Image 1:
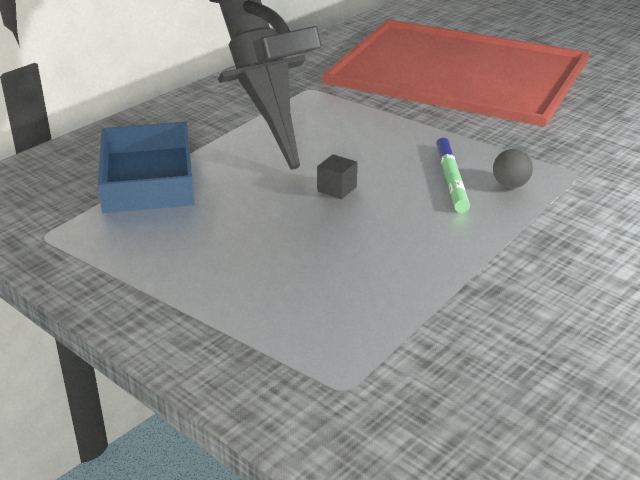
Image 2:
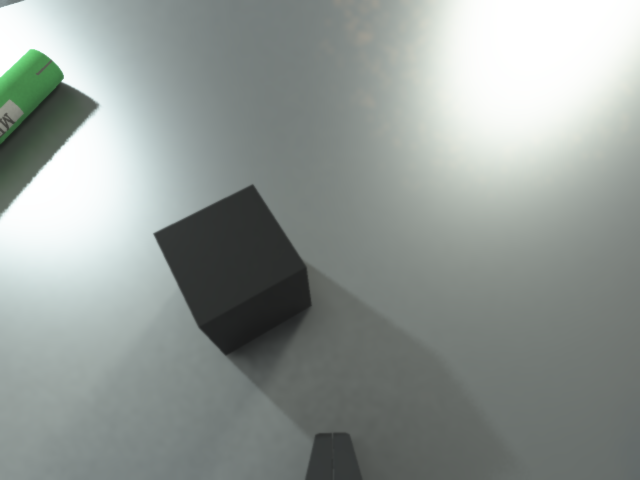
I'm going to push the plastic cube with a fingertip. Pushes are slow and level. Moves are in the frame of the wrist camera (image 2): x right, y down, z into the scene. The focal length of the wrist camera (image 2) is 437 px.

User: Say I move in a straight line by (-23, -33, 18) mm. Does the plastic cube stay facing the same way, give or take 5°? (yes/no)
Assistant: yes

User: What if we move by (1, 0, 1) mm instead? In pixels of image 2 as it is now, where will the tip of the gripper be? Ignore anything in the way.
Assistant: (337, 443)
